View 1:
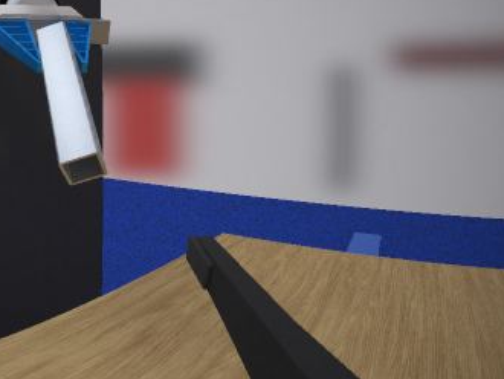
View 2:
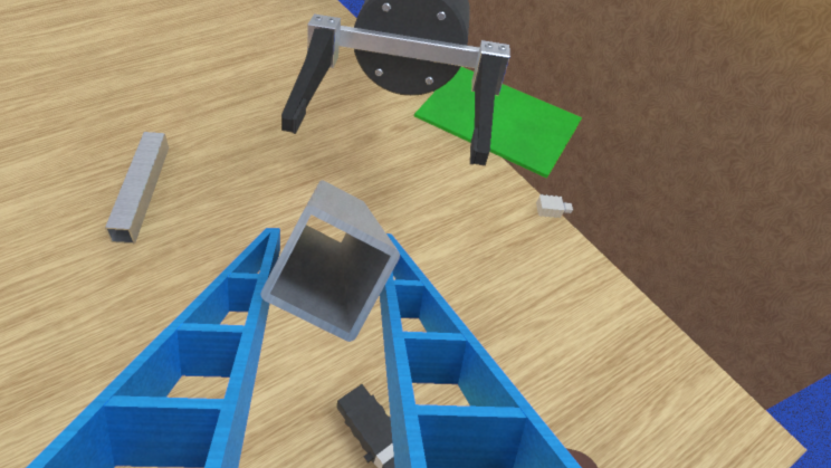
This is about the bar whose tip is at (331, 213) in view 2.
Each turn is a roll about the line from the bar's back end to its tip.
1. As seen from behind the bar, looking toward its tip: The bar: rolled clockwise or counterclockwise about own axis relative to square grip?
Clockwise
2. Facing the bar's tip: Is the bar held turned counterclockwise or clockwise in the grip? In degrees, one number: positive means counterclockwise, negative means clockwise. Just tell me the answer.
25
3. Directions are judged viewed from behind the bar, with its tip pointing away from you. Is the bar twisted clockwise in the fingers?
Yes
